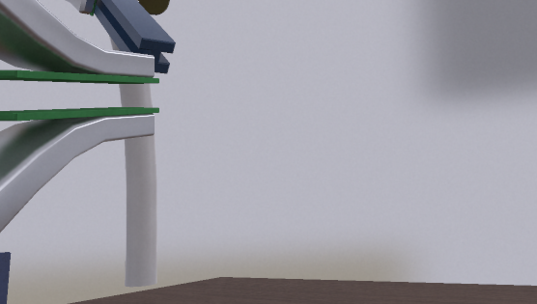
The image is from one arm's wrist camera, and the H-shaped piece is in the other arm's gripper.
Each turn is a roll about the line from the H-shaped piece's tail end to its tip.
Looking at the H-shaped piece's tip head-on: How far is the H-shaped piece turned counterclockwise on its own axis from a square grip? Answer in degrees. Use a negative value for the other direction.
2
